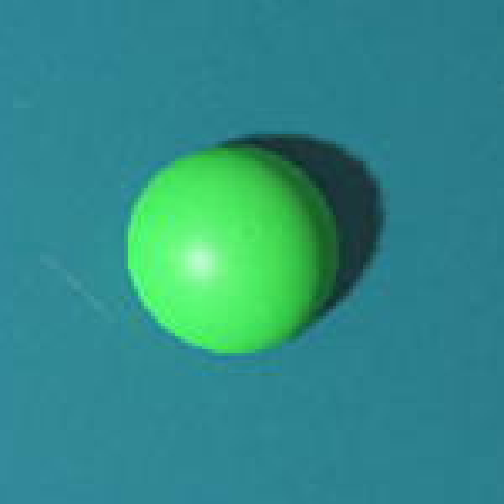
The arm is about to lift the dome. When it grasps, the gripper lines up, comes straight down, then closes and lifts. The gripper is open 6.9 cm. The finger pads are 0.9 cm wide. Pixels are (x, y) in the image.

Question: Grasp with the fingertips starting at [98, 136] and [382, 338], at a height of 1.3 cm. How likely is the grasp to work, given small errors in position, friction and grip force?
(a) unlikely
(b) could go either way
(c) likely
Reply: b
